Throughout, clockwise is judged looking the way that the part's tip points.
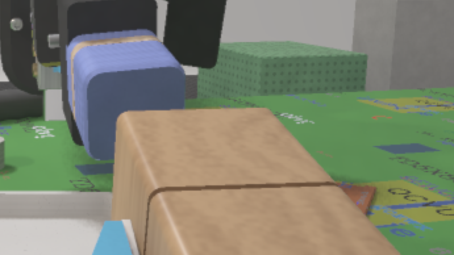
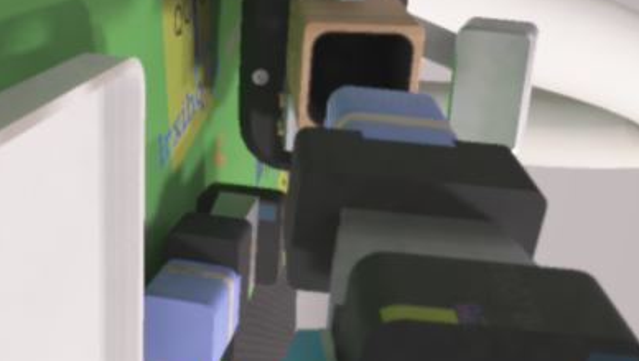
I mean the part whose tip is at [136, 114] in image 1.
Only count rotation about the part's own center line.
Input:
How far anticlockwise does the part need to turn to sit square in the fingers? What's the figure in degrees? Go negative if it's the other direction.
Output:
+4
